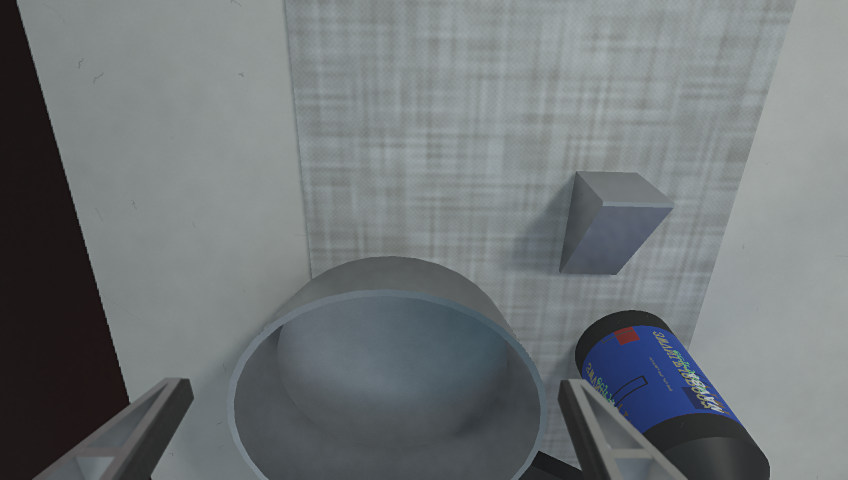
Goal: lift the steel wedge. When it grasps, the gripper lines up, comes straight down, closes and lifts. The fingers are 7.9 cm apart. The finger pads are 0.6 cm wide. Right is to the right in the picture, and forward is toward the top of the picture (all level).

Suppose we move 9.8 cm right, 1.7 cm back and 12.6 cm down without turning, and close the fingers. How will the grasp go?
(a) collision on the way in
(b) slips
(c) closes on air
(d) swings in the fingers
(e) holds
e
